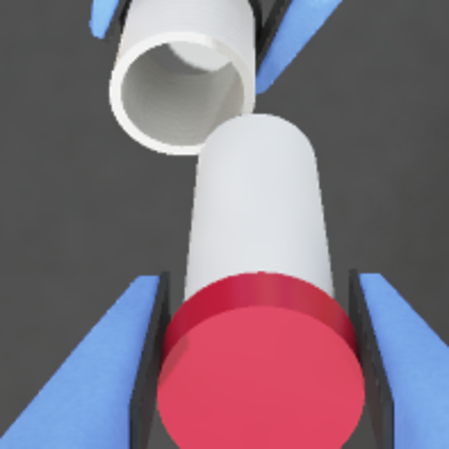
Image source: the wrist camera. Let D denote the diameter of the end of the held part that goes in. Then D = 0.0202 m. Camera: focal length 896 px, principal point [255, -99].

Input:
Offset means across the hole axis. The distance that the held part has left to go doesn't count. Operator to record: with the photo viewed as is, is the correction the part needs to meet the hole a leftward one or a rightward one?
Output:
Leftward
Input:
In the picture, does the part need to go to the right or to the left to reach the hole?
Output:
It needs to go to the left.
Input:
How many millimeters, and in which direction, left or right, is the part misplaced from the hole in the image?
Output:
13.1 mm, right
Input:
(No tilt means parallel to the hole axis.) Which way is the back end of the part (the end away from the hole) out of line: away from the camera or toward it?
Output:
Toward it
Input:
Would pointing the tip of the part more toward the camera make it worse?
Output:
No
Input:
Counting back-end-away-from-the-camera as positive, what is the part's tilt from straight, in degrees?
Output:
-7 degrees
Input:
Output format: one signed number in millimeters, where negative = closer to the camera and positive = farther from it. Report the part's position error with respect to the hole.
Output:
12.5
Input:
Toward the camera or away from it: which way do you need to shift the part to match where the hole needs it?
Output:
Toward
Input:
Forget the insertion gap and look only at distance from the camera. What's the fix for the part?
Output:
Move it toward the camera.
